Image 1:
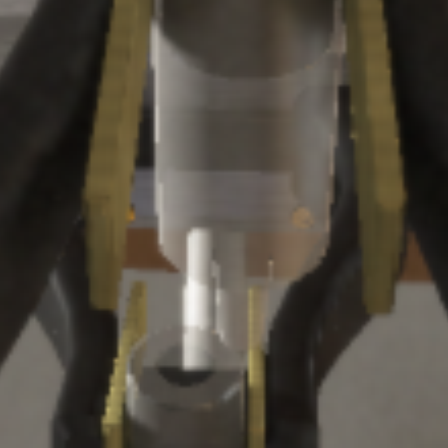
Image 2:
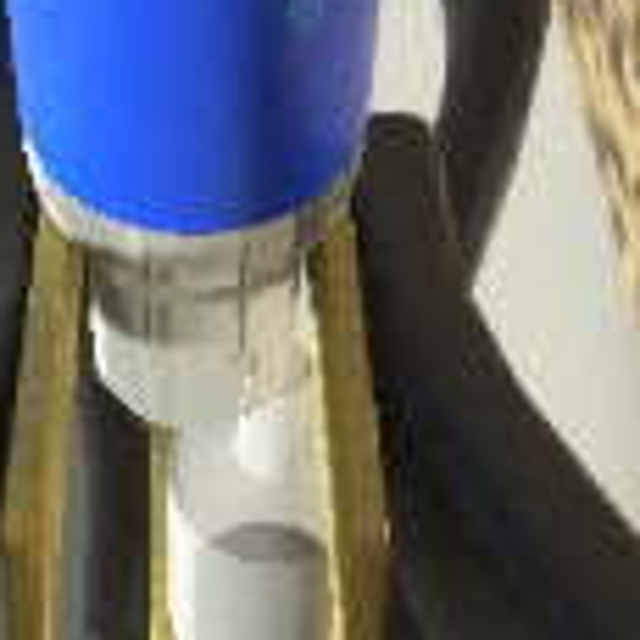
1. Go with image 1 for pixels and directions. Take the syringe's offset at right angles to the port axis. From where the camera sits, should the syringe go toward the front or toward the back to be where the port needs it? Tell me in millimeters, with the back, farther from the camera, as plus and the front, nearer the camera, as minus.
+4 mm
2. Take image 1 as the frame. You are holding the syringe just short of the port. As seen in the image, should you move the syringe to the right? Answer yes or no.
No
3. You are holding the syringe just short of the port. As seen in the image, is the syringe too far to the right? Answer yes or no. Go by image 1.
Yes
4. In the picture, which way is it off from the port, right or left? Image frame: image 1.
right
